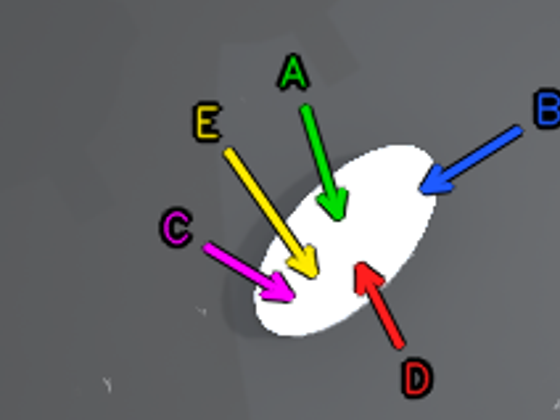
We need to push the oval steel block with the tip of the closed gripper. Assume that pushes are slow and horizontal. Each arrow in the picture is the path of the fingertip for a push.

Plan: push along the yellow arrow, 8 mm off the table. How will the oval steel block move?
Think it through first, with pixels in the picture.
The push goes from (228, 152) to (312, 272).
In the picture, it goes mostly down.
The center of mass is at (347, 242).
The push's line passes left of the center of mass.
Pushing down, left of the center of mass, turns it counterclockwise.
Answer: It slides, and turns counterclockwise by about 35° (seen from above).
